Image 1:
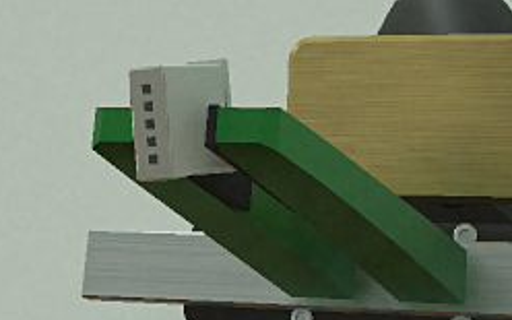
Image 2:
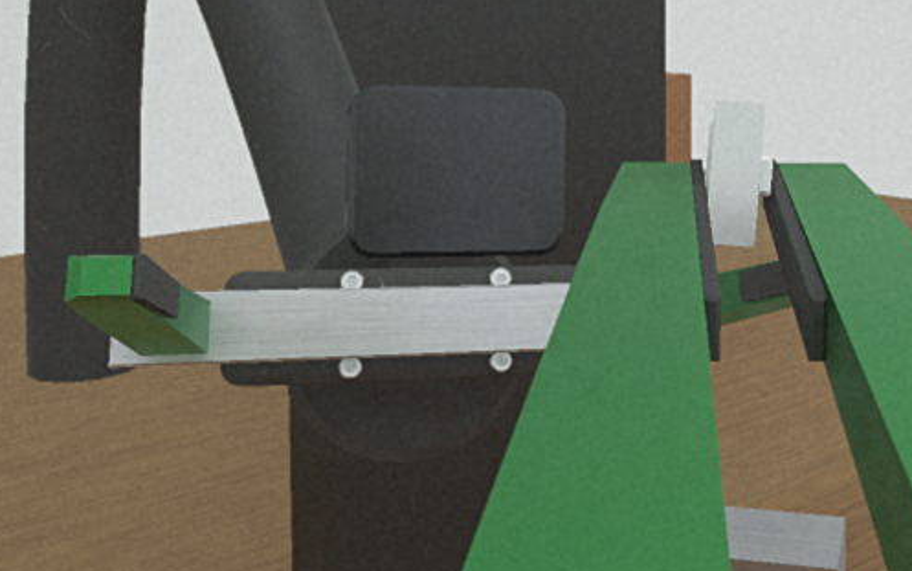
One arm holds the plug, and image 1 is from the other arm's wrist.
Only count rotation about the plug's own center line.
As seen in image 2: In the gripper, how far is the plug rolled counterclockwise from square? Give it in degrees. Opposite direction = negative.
-5
